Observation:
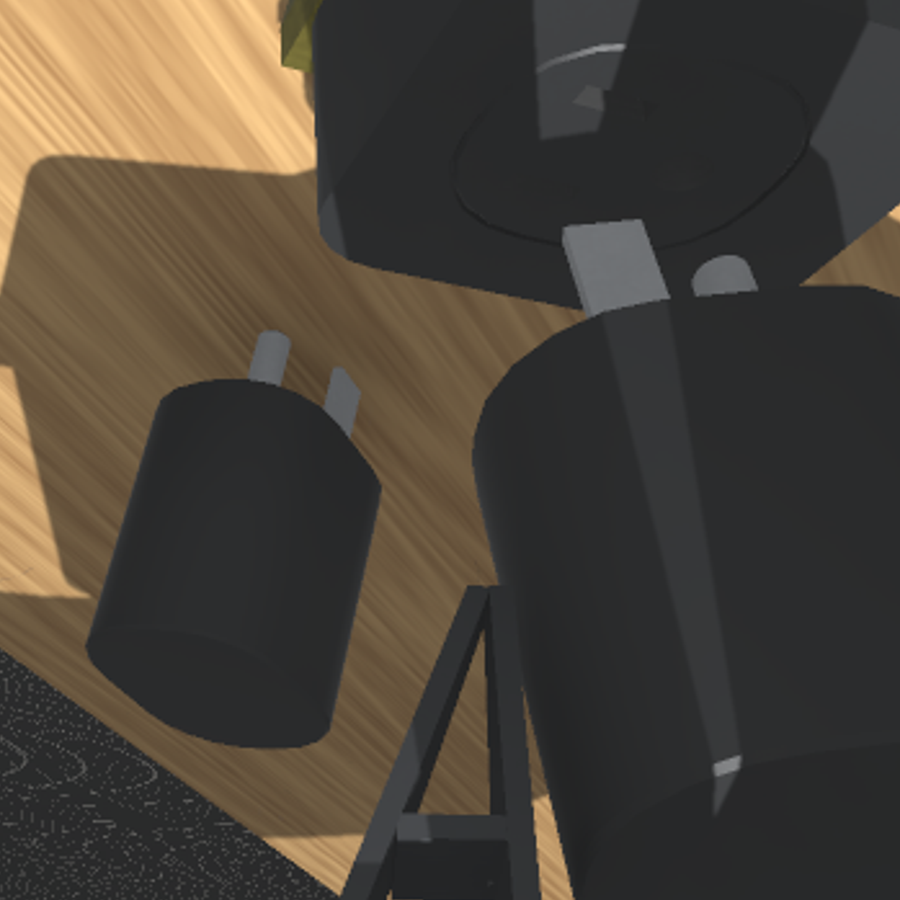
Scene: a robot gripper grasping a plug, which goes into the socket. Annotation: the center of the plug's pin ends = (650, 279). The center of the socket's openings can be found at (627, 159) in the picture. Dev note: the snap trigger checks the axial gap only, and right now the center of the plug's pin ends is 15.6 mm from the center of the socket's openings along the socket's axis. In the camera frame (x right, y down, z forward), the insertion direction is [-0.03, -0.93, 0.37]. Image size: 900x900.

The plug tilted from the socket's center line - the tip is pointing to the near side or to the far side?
Far side

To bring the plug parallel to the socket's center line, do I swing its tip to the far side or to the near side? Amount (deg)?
Near side, 13°

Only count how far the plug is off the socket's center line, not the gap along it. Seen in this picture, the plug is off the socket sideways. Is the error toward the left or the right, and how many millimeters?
Toward the right, 0.7 mm

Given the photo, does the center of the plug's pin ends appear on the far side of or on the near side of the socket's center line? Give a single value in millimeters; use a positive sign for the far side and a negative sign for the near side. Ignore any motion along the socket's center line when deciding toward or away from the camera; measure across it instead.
-4.5

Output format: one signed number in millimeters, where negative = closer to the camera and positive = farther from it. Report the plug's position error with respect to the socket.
-4.5

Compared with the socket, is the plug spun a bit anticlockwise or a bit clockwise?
anticlockwise

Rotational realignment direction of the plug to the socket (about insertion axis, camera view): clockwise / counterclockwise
clockwise

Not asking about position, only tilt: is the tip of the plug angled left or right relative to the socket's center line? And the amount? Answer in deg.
Left, 9°

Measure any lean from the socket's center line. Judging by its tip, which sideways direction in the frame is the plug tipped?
Left
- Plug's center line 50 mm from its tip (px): (835, 797)
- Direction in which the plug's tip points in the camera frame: [-0.12, -0.80, 0.59]
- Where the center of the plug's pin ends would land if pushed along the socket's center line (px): (632, 127)
